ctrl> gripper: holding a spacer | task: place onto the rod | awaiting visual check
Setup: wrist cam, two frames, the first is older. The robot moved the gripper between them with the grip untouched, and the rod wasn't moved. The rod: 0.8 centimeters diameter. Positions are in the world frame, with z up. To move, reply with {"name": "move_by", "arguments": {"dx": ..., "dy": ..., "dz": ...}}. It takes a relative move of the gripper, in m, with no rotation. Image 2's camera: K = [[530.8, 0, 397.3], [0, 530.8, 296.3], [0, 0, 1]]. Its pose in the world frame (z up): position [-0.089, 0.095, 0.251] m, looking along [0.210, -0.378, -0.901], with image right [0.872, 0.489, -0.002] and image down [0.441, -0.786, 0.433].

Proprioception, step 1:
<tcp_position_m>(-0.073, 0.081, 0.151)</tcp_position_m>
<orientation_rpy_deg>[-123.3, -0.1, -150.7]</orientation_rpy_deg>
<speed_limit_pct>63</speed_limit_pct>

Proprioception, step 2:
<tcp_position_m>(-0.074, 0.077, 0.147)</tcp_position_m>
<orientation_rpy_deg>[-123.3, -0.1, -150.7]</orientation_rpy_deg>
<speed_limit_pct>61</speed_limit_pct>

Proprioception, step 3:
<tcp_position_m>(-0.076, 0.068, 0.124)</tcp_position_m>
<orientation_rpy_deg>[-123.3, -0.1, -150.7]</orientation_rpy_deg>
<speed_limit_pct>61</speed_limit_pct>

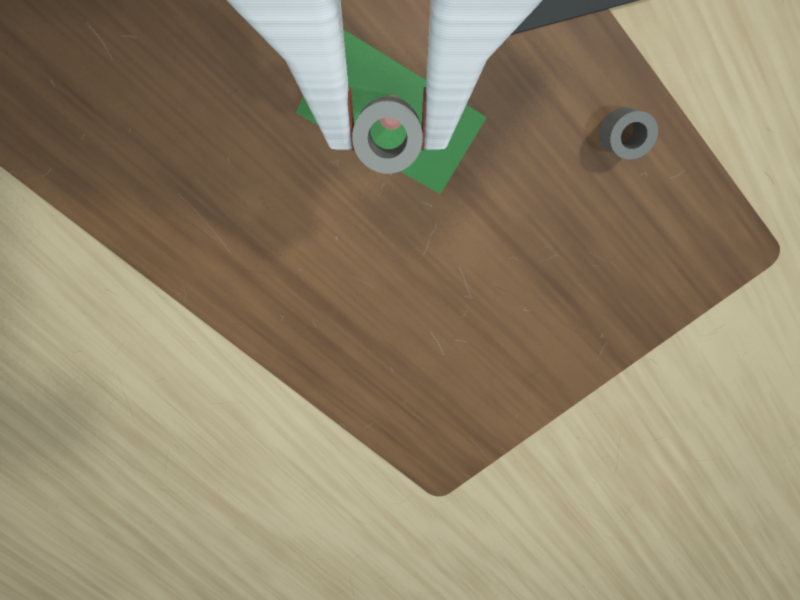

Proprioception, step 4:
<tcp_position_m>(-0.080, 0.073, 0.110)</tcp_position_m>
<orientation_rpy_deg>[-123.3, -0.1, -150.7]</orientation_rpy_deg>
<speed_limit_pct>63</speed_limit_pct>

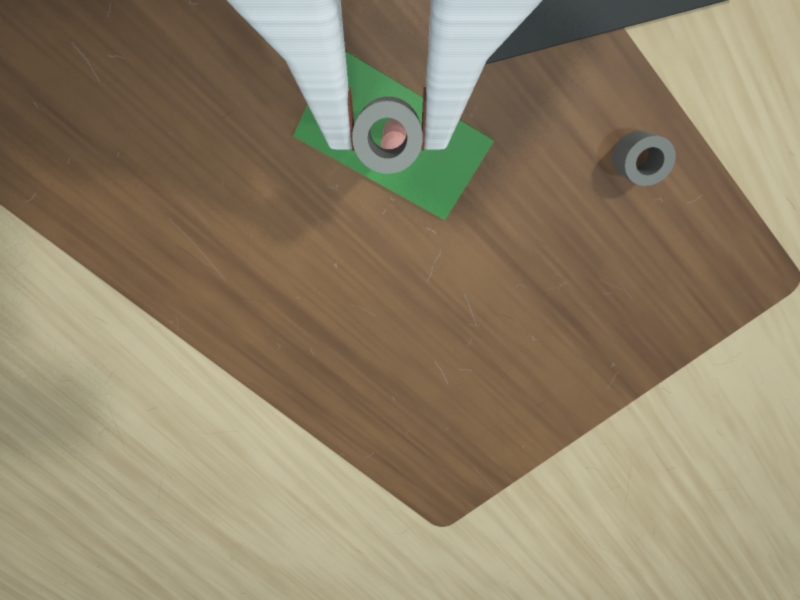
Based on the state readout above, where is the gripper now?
(-0.080, 0.073, 0.110)
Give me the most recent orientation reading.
[-123.3, -0.1, -150.7]
